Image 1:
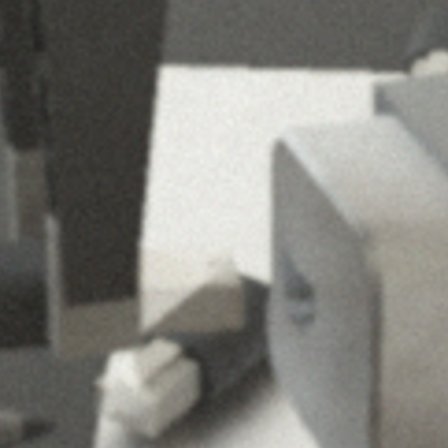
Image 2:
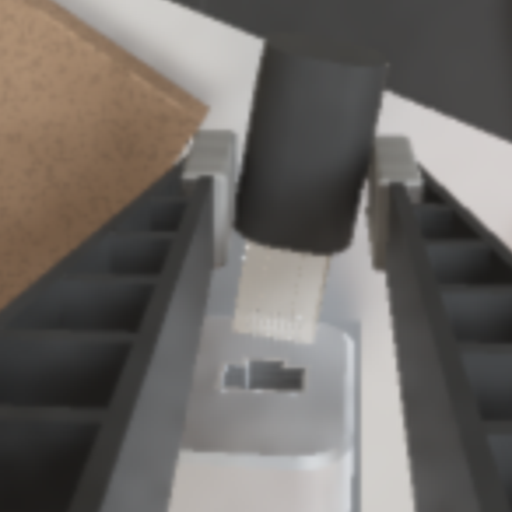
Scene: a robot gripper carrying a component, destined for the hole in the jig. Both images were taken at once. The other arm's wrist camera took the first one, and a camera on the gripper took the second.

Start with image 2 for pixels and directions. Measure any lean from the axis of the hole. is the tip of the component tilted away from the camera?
yes
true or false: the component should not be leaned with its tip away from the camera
true
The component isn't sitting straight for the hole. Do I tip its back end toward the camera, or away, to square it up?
Away
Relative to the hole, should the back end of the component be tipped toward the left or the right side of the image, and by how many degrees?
Toward the left side, 9 degrees
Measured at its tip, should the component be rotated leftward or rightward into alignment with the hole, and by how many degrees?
Rightward, 9°
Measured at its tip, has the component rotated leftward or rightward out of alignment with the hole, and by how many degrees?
Leftward, 9°
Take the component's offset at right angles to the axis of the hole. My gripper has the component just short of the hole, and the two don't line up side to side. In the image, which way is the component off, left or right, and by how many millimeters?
Right, 1.3 mm
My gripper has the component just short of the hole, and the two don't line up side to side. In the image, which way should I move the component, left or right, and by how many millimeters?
Left, 1.3 mm
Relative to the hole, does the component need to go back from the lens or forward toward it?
Back from the lens, 1.4 mm.
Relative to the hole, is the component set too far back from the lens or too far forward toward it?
Too far forward toward the lens, 1.4 mm.
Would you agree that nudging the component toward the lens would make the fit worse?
Yes
